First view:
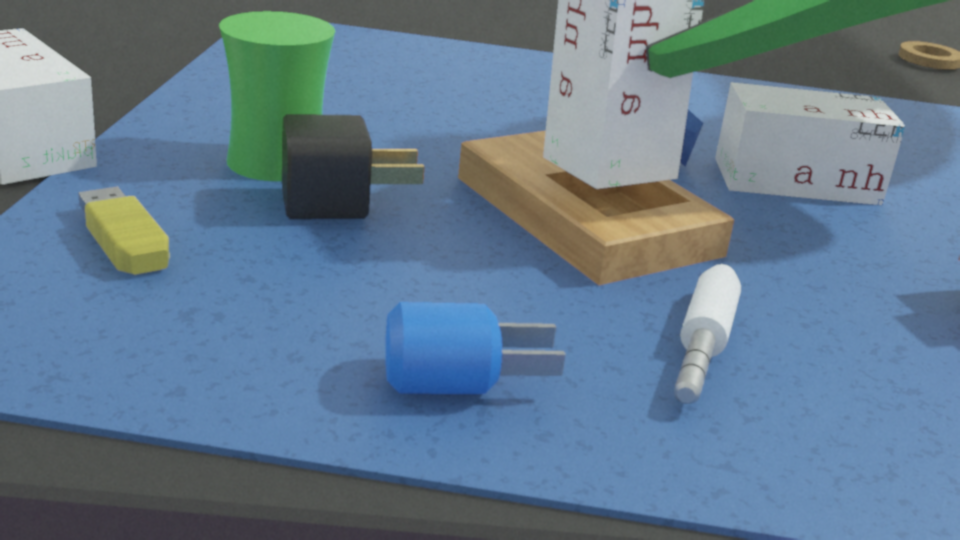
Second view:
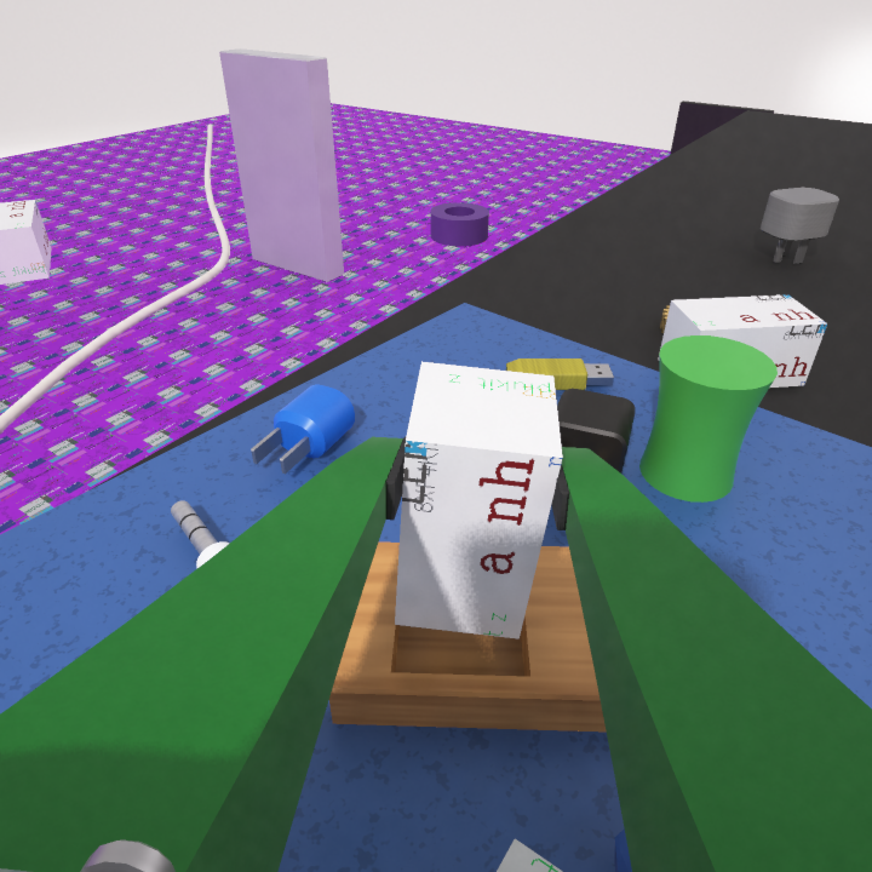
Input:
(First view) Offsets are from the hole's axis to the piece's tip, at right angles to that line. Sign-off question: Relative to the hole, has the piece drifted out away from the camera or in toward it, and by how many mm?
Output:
In toward the camera, 3 mm
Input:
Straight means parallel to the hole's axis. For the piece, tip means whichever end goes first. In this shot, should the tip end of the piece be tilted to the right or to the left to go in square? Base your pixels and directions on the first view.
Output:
It should be tilted to the left.
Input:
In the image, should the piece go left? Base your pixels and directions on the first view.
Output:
No
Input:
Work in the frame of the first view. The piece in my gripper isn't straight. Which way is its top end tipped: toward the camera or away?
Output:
Away from the camera.
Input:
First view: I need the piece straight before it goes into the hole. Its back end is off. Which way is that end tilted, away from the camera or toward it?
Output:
Away from the camera.
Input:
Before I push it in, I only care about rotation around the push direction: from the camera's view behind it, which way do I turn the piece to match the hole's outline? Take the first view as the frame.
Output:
Counterclockwise
